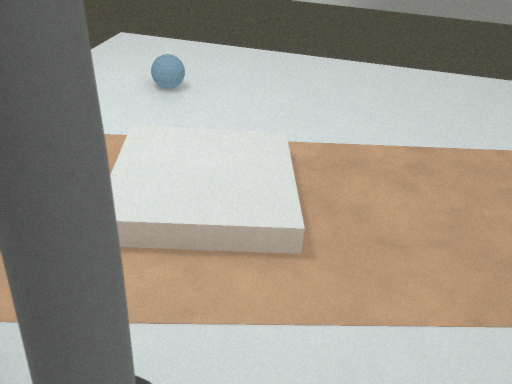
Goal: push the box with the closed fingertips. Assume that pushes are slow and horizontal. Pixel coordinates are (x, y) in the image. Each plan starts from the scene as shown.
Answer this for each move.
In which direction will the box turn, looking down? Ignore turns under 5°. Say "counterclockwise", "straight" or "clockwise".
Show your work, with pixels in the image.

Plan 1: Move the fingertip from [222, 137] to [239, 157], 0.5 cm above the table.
Center of mass: [205, 180]
Looking along the push, its line passes 6.1 cm left of the center of mass.
Pushing on the left turns it clockwise.
Answer: clockwise

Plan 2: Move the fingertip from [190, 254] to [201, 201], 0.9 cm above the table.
Center of mass: [205, 180]
The line of the push goes through the center of mass.
That leaves almost no lever to turn it.
Answer: straight

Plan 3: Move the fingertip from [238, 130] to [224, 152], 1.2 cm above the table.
Center of mass: [205, 180]
The line of the push goes through the center of mass.
That leaves almost no lever to turn it.
Answer: straight
